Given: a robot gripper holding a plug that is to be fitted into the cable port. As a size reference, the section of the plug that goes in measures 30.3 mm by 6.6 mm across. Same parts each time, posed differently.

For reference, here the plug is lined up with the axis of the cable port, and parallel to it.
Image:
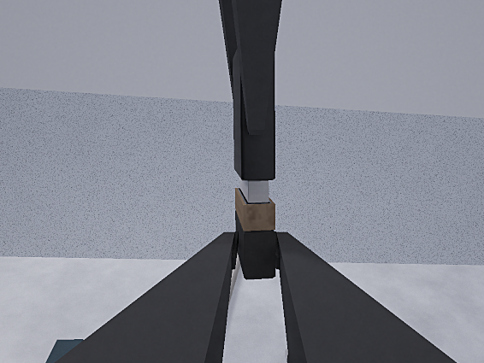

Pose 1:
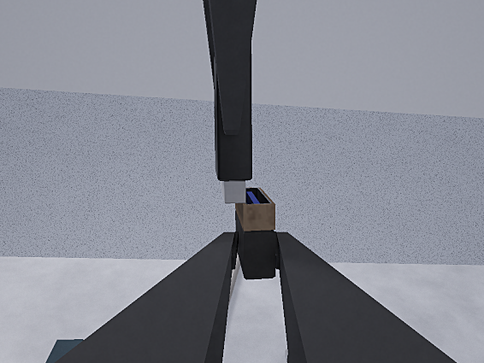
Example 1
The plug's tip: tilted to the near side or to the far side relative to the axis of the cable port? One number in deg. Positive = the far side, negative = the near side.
0
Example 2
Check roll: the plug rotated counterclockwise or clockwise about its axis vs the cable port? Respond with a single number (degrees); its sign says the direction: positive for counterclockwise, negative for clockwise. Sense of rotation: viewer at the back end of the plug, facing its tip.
0
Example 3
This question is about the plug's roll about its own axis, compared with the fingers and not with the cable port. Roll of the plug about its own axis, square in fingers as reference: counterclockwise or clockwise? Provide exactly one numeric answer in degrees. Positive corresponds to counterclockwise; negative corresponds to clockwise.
0
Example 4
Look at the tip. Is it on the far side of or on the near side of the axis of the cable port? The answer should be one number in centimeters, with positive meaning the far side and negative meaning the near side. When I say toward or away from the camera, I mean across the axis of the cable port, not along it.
-0.1
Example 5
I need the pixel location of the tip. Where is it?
(231, 195)

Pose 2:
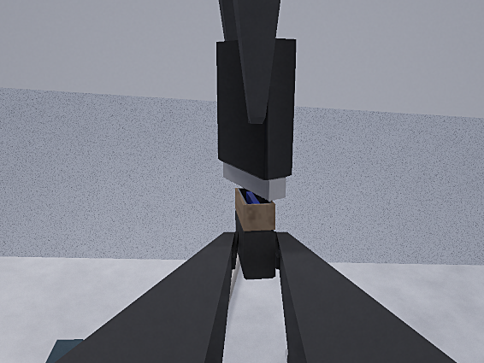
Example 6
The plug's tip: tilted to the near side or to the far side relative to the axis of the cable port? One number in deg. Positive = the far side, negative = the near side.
9
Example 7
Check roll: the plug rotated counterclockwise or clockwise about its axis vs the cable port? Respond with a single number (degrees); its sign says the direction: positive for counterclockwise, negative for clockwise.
26
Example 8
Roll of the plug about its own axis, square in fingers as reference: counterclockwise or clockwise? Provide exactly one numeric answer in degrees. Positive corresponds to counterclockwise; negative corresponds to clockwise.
26
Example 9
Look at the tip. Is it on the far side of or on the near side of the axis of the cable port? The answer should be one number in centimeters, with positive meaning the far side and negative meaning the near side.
0.0
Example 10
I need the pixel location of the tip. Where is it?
(252, 187)

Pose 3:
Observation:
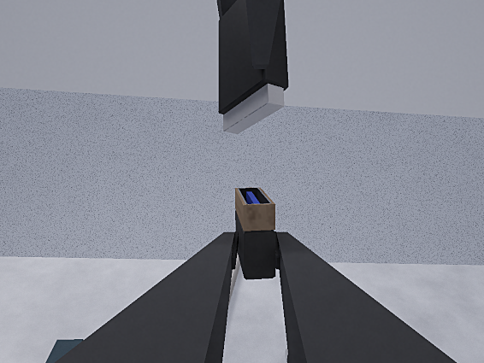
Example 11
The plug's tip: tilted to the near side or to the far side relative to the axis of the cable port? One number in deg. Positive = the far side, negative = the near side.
-22
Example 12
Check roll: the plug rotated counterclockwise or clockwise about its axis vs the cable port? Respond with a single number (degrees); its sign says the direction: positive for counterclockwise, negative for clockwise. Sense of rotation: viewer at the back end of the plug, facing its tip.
26
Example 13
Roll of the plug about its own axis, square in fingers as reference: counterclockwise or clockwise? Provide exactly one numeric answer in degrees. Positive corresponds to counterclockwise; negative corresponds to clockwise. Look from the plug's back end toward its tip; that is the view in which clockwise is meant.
18
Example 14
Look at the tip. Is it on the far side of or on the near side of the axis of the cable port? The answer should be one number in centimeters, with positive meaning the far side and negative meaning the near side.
0.6
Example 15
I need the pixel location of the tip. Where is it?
(251, 120)

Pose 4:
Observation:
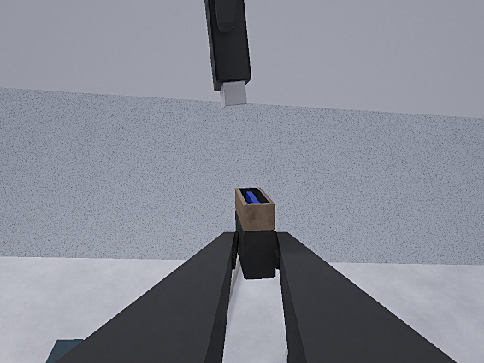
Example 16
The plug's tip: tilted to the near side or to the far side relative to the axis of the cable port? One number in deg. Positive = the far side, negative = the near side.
1
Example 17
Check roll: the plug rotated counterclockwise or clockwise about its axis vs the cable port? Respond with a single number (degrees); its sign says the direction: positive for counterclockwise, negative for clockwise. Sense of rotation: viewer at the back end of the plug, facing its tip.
0
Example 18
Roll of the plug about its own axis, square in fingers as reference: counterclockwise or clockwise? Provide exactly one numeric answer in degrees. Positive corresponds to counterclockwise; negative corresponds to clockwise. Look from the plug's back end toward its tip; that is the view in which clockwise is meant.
0
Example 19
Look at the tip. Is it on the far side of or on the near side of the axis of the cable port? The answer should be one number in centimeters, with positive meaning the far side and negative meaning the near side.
-0.1
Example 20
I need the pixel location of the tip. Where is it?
(232, 107)
